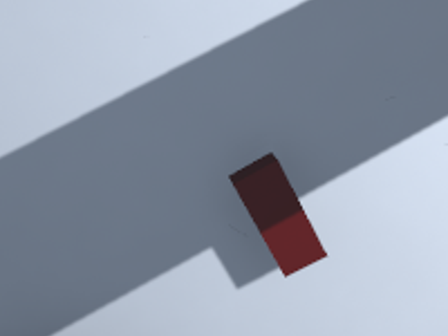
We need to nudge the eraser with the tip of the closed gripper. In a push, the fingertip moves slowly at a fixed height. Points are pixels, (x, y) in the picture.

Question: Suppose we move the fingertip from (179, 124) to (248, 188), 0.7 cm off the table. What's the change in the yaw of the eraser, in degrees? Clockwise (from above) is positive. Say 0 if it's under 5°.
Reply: 0
